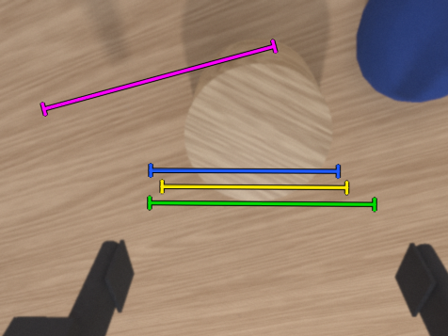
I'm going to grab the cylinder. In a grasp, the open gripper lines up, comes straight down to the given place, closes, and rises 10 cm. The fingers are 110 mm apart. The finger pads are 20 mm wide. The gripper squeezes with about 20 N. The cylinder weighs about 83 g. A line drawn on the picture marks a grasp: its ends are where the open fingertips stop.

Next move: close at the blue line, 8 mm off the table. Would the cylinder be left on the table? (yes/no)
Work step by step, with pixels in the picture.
Open fingertips: (150, 170) and (338, 171)
Way in: clear.
The fingers overlap it by 34 mm from their tips.
They meet a corner or a slope.
That's too steep for friction to hold.
Answer: yes
